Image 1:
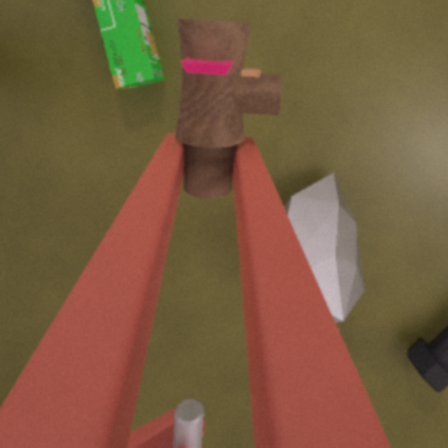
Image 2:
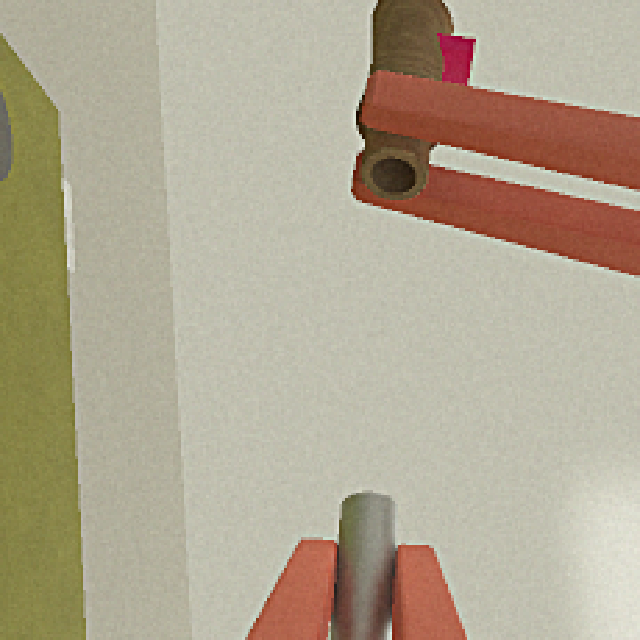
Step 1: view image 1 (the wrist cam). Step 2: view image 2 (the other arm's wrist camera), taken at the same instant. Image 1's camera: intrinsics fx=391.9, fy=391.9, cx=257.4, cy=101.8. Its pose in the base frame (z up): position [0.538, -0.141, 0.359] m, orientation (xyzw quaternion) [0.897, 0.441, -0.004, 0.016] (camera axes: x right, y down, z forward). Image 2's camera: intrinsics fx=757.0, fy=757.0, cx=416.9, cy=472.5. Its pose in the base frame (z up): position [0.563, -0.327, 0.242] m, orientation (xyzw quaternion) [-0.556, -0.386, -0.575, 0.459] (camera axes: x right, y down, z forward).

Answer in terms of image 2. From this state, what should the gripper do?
Swing the held piece's back end 2 deg to the left, pivoting on its leading end. Shift the held piece 2 mm toward the viewer. Then push it straight on.
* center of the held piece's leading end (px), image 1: [208, 188]
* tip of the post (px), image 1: [189, 409]
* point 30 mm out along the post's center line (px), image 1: [194, 319]
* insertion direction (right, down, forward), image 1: [-0.08, 0.98, 0.16]
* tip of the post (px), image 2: [370, 501]
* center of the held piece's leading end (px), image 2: [393, 176]
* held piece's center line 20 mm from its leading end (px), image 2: [402, 104]
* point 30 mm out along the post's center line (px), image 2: [381, 339]
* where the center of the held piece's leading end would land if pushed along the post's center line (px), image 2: [370, 505]
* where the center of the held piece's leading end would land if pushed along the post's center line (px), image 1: [194, 410]
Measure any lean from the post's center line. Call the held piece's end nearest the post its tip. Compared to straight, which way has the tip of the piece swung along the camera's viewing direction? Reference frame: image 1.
Away from the camera
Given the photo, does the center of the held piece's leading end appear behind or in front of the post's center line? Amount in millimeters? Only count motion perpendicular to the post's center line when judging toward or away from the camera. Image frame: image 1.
0 mm
